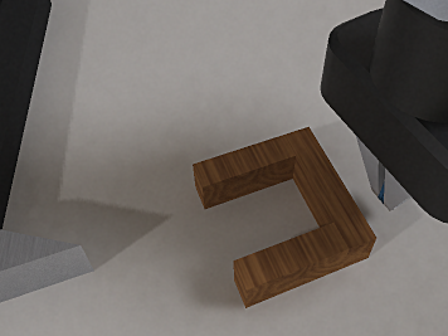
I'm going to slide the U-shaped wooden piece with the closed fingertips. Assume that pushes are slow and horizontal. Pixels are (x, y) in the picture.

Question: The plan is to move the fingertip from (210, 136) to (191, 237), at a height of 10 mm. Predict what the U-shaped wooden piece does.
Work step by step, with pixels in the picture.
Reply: In the picture, it goes mostly down.
The center of mass is at (290, 206).
The push's line passes left of the center of mass.
Pushing down, left of the center of mass, turns it counterclockwise.
Answer: It slides, and turns counterclockwise by about 40° (seen from above).
